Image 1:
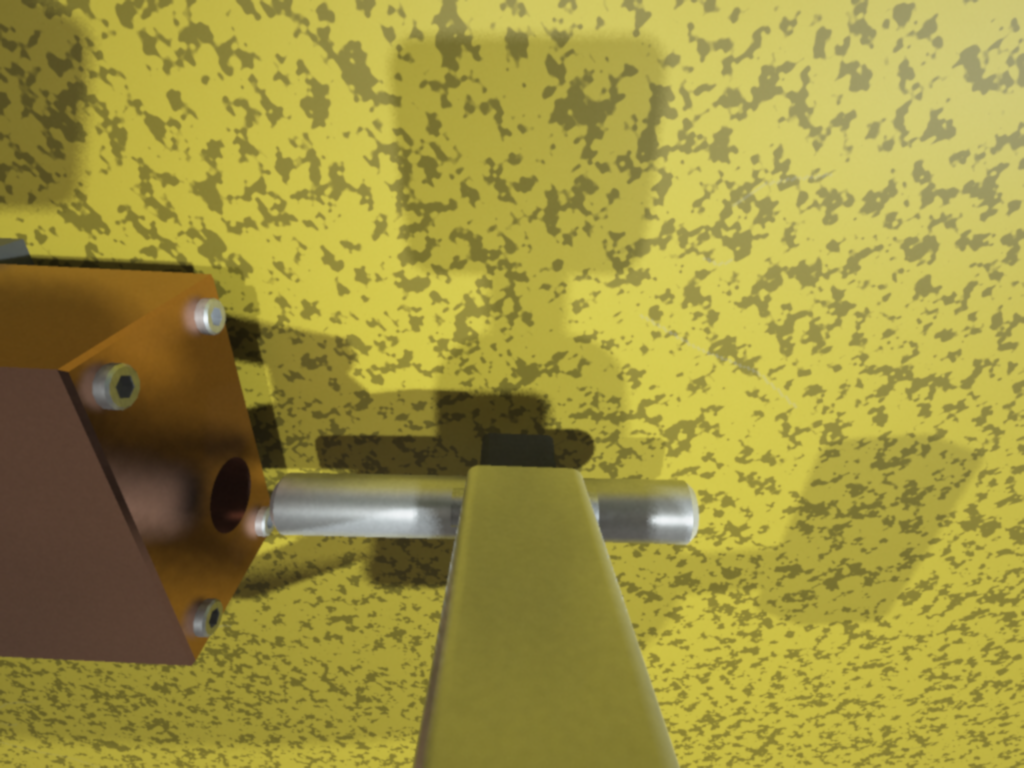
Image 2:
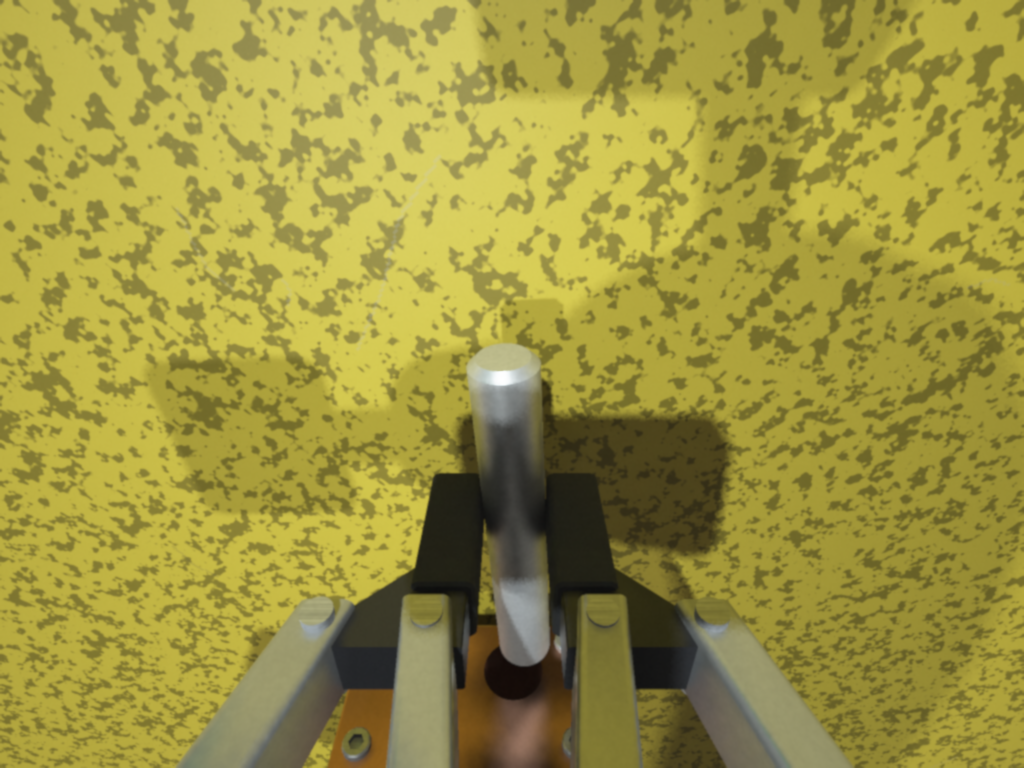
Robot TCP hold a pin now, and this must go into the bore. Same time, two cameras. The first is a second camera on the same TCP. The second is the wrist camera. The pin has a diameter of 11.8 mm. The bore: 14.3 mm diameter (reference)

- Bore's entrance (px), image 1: (231, 494)
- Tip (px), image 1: (281, 503)
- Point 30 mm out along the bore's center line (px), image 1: (389, 502)
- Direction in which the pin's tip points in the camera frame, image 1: [-1.00, -0.01, 0.04]
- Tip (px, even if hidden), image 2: (524, 644)
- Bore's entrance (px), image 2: (513, 669)
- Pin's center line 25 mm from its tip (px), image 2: (519, 577)
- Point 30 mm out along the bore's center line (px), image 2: (513, 590)
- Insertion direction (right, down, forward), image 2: [0.00, 0.85, 0.52]
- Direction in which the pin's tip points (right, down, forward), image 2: [0.05, 0.84, 0.54]
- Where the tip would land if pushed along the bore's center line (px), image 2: (524, 664)
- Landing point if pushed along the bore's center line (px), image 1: (238, 501)

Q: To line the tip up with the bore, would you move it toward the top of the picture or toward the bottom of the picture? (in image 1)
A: Up

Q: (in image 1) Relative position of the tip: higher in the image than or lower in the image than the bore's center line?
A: Lower

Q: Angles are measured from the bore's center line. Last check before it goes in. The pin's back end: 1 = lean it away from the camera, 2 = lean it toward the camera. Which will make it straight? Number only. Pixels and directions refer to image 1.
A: 1

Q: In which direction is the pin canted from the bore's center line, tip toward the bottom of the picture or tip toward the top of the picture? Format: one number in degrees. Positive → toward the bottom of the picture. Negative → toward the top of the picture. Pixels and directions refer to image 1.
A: 1

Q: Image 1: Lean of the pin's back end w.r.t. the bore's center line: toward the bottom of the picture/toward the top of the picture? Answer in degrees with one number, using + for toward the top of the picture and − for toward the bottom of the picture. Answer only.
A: 1

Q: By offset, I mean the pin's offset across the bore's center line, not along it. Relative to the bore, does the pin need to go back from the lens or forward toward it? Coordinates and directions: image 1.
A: Forward toward the lens, 3 mm.
